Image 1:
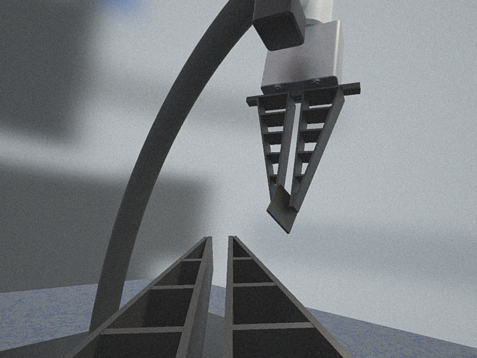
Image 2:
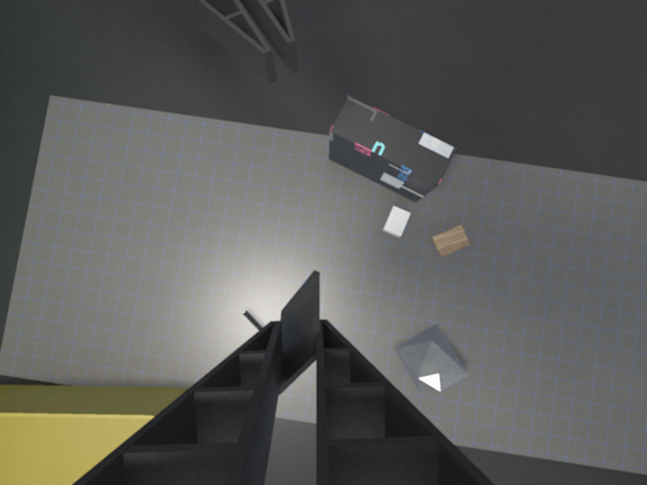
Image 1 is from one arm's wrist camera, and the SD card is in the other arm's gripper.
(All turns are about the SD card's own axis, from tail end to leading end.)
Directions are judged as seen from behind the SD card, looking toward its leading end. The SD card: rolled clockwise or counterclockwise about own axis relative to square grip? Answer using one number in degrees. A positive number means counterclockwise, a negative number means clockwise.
-31
